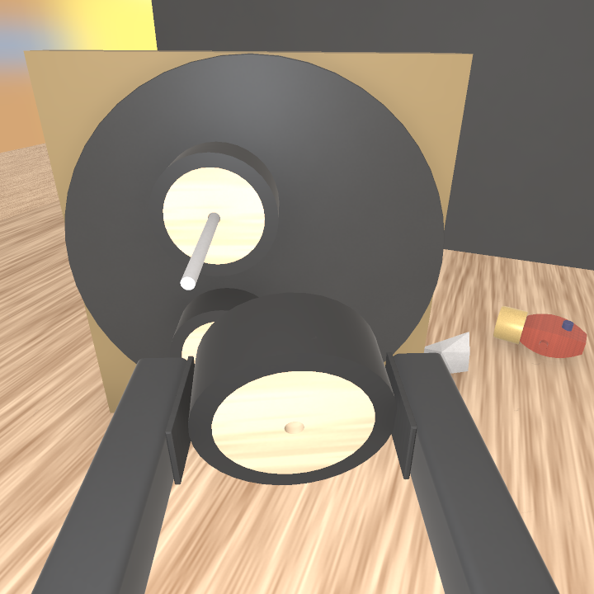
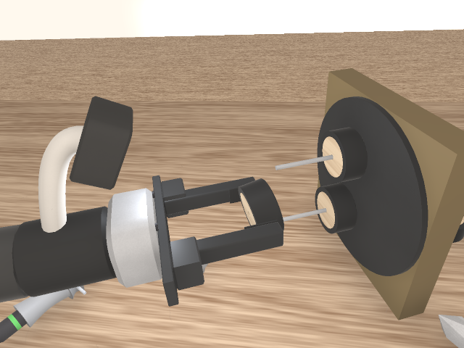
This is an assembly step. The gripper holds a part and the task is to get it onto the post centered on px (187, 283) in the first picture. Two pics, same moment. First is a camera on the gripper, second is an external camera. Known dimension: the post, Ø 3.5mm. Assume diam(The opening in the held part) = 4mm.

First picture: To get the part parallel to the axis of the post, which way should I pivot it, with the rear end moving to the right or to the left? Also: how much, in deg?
6° left
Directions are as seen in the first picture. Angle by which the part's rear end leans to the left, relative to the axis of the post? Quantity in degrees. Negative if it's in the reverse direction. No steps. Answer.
-6
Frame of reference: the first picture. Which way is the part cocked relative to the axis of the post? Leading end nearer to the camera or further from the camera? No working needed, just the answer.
nearer
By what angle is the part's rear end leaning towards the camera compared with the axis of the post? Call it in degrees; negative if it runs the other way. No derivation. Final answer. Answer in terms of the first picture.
-8
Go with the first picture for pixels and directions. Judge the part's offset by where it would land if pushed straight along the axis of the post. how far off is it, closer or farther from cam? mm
farther, 9.6 mm
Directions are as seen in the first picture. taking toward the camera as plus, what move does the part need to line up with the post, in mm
+9.6 mm
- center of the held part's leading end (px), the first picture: (287, 362)
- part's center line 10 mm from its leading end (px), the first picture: (291, 396)
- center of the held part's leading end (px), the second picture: (272, 204)
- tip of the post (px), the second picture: (276, 167)
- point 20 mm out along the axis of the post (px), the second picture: (250, 172)
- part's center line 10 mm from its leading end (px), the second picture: (259, 209)
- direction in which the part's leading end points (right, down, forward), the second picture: [0.93, -0.35, 0.14]
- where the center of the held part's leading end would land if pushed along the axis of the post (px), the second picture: (286, 201)
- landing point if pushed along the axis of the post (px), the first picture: (287, 334)
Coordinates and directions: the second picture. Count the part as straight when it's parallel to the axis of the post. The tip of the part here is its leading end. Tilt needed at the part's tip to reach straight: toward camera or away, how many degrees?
Away, 3°
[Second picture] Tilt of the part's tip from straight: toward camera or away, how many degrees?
Toward, 3°
